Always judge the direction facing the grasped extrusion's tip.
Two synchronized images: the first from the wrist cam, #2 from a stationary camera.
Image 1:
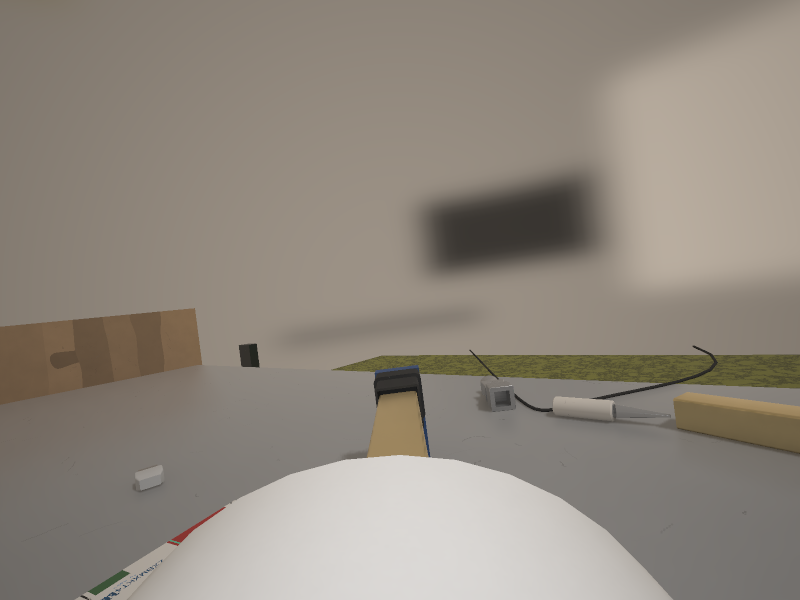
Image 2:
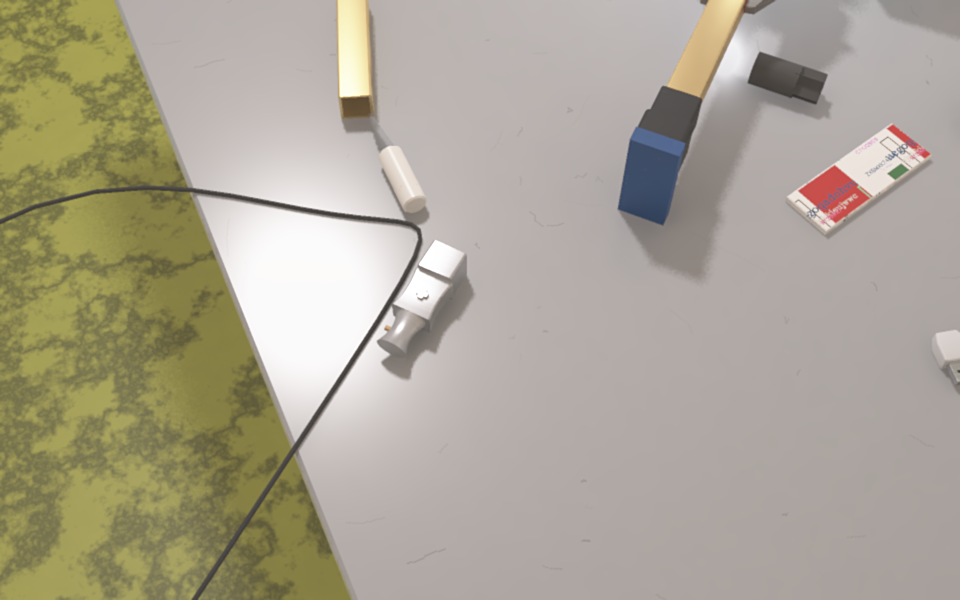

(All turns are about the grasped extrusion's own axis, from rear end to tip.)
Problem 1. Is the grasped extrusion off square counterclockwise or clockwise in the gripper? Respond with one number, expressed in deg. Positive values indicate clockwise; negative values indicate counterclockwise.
7
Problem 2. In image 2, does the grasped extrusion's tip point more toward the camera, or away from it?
toward
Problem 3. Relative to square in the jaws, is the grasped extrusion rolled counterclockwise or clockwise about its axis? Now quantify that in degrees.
7° clockwise
